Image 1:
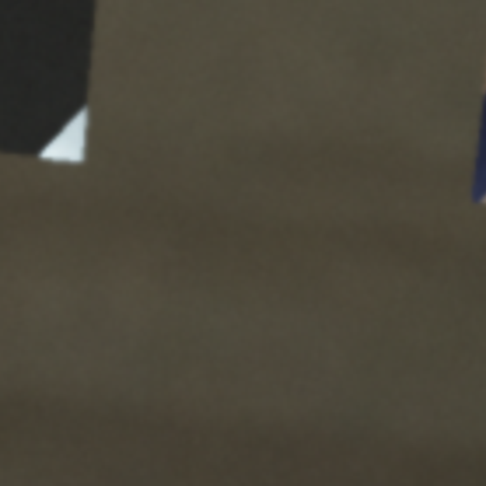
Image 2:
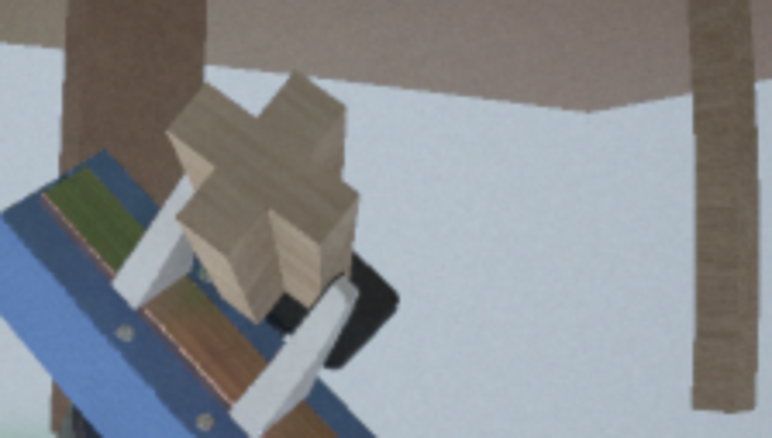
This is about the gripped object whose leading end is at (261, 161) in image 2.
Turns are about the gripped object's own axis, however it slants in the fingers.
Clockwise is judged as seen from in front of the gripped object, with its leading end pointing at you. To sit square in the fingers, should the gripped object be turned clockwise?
Yes
